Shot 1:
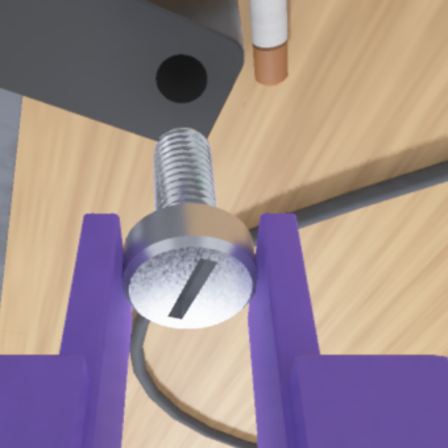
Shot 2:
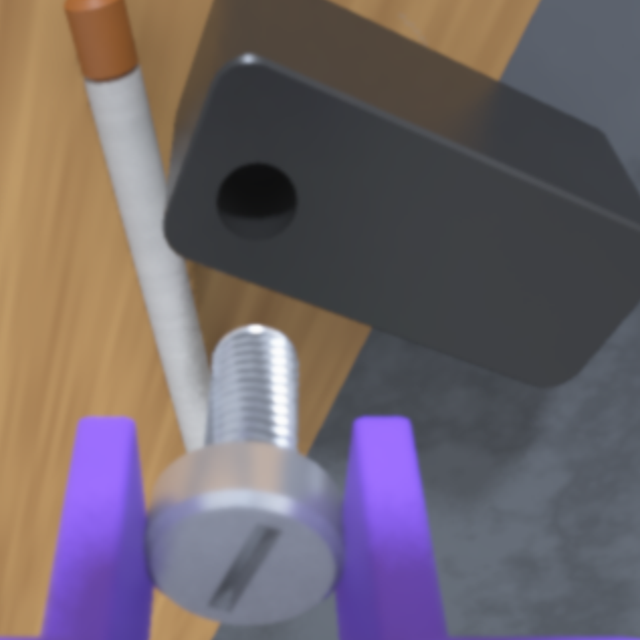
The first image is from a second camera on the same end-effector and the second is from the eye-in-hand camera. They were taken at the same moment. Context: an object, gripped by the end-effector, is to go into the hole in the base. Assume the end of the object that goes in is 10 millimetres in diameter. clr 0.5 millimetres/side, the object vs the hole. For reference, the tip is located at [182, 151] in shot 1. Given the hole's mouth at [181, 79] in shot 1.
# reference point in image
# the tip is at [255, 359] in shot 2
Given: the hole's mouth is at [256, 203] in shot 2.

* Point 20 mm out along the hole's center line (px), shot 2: [258, 285]
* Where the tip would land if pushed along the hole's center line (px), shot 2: [253, 227]
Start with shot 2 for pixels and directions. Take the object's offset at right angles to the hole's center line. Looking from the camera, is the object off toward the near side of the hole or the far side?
Far side
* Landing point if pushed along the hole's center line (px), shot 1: [183, 63]
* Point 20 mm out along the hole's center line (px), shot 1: [180, 135]
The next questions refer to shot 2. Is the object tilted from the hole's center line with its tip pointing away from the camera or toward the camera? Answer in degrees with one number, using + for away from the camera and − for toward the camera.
0
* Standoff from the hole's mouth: 29.8 mm
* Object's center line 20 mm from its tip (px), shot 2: [248, 480]
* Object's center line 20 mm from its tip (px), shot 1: [187, 230]
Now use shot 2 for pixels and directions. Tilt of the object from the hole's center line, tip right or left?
Right
